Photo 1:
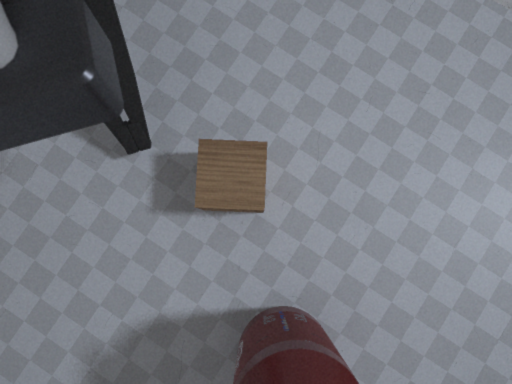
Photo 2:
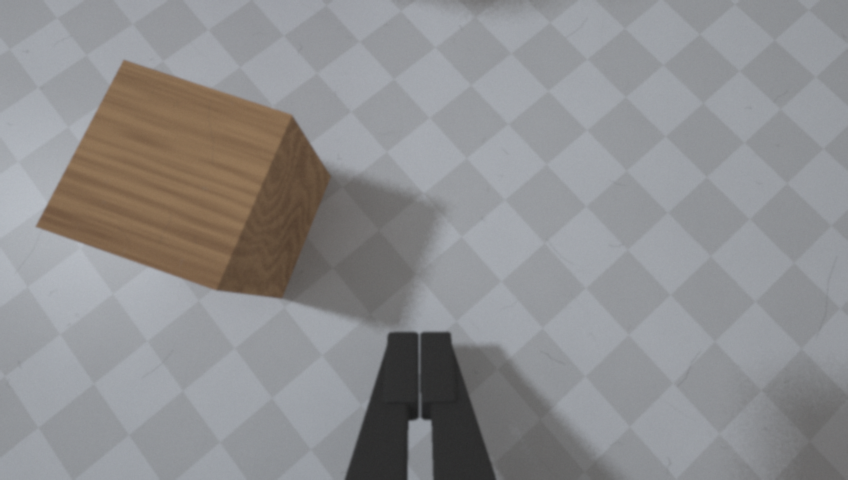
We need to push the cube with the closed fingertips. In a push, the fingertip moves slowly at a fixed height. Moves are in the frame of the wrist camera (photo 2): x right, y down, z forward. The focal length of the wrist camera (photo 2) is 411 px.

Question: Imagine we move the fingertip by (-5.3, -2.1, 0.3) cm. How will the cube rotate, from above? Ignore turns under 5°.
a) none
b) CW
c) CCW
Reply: b

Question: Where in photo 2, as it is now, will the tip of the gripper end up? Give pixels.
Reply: (212, 253)

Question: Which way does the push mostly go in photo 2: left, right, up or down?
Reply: left

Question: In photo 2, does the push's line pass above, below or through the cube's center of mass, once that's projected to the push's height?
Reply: Below it

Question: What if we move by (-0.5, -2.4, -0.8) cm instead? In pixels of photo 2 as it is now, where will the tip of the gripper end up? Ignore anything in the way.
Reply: (395, 241)
